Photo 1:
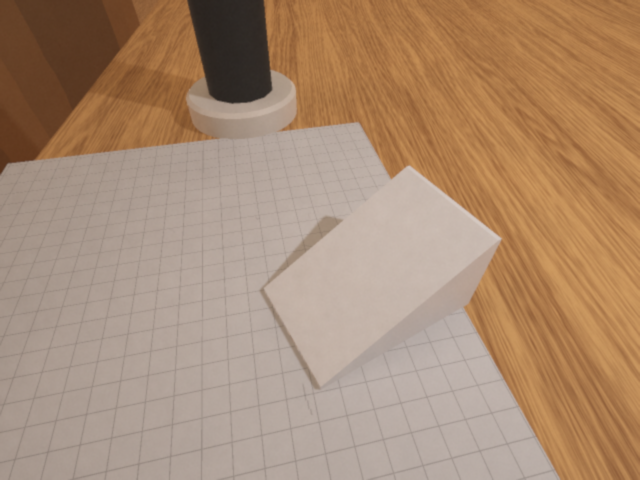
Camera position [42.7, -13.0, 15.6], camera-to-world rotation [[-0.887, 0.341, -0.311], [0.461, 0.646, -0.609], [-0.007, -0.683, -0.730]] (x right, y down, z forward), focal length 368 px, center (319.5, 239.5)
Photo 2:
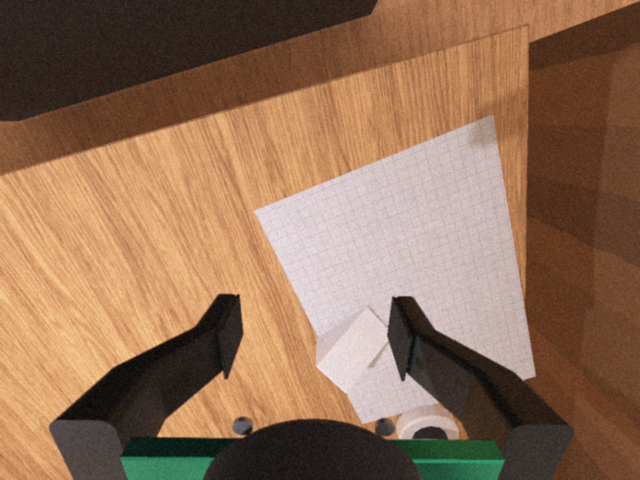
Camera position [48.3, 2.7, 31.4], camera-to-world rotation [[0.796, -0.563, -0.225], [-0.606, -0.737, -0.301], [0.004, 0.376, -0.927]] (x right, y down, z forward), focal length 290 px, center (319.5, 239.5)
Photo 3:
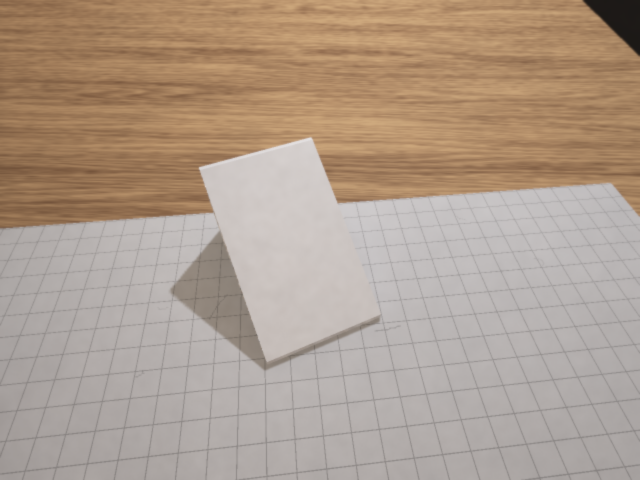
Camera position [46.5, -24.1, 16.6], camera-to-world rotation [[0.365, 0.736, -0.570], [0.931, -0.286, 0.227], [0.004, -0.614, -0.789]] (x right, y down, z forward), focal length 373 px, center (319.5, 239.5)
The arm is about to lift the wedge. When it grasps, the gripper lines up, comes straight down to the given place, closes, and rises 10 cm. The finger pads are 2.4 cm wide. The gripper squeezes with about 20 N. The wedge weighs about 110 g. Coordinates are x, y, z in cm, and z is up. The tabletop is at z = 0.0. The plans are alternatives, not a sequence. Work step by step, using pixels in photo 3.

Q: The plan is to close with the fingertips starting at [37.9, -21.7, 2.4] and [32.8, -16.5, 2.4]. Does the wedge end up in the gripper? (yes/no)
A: Open fingertips: [299, 278] and [355, 176]
Their height above the table: 2.4 cm
Way in: clear.
The fingers overlap it by 1.5 cm from their tips.
They meet a corner or a slope.
That's too steep for friction to hold.
Answer: no

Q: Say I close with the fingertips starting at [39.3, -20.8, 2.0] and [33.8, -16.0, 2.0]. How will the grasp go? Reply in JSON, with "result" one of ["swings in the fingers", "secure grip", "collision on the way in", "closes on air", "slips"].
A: Open fingertips: [329, 302] and [371, 191]
Their height above the table: 2.0 cm
Way in: clear.
The fingers overlap it by 1.0 cm from their tips.
They meet a corner or a slope.
That's too steep for friction to hold.
Answer: {"result": "slips"}
